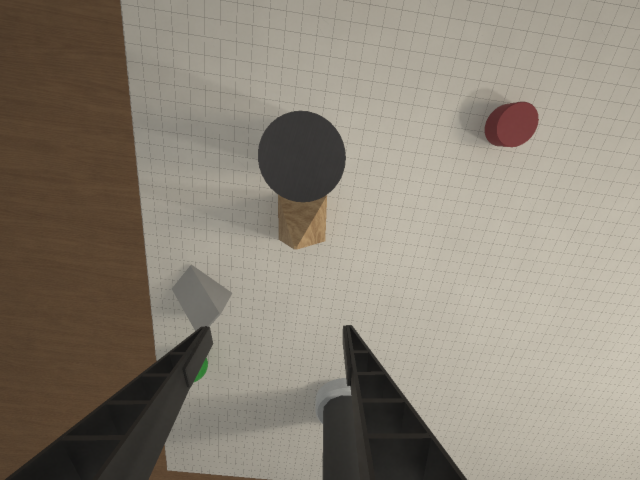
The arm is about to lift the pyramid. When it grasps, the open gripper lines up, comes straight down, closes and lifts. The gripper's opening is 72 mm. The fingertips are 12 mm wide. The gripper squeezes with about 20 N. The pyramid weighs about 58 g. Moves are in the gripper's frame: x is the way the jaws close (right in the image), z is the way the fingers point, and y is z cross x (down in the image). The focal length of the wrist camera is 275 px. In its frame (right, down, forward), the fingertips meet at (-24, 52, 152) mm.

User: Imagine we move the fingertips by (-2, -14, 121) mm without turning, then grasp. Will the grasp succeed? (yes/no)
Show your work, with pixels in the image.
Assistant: Open fingertips: (255, 235) and (331, 234)
Their height above the table: 62 mm
Way in: clear.
The fingers overlap it by 27 mm from their tips.
Width at the pads: 18 mm
Once gripped, the pads press on it about 15° from head-on.
Weight: about 58 g
Center of mass: (300, 224), 2 mm horizontally from the middle of where it's gripped
The pads can hold that.
Answer: yes
